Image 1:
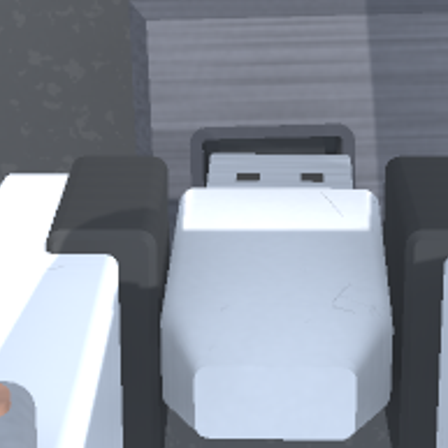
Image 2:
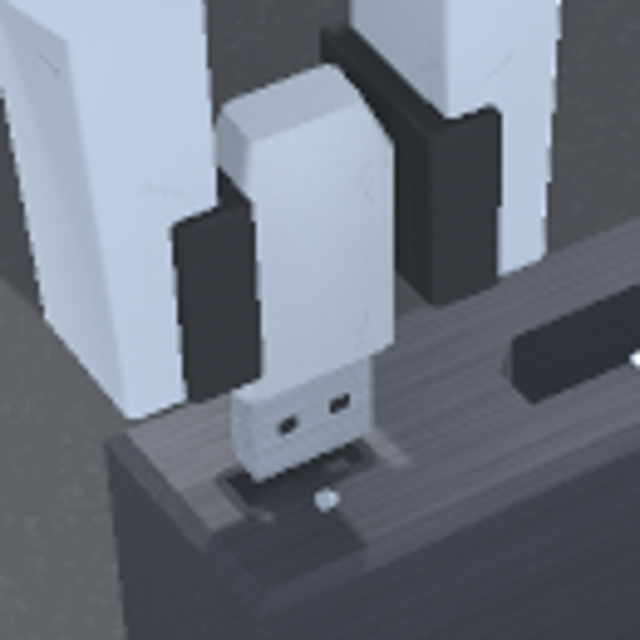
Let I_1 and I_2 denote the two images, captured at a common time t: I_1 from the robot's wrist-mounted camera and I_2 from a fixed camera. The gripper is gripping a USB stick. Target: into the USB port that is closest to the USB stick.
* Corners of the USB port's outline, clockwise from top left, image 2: [224, 479], [339, 429], [367, 458], [251, 509]

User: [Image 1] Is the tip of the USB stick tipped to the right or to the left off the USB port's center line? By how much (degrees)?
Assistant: Right, 2°

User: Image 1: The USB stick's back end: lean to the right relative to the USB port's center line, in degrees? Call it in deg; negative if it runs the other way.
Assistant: -2
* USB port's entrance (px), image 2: [296, 469]
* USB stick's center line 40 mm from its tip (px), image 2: [292, 104]
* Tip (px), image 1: [280, 177]

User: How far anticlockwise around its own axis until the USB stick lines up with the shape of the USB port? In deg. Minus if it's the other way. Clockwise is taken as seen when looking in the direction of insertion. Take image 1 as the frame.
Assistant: 2
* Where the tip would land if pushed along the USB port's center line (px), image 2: [303, 468]

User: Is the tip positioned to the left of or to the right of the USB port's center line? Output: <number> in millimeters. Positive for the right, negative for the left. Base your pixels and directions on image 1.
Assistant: 0.6
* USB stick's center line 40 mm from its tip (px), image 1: [275, 401]

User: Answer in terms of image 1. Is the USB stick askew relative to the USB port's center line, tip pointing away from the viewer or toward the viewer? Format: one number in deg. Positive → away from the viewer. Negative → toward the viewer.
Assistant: -5

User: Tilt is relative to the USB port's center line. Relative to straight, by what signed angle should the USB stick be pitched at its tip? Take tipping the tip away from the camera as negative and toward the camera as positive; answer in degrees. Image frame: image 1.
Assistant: -5°
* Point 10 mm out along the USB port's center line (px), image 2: [291, 385]

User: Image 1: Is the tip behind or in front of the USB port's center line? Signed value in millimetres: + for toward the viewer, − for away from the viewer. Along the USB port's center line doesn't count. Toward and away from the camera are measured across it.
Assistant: -0.4
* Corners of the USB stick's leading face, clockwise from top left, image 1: [210, 152], [350, 153], [349, 202], [210, 201]
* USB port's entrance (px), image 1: [272, 163]
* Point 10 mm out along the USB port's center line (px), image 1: [274, 197]
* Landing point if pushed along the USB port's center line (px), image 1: [279, 167]
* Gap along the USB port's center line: 3.2 mm
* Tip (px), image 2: [302, 442]
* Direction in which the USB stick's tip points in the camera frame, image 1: [0.03, -0.44, 0.90]

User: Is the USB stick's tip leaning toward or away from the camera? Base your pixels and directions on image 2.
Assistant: It's leaning away from the camera.

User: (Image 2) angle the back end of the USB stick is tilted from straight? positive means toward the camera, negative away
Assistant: +5°
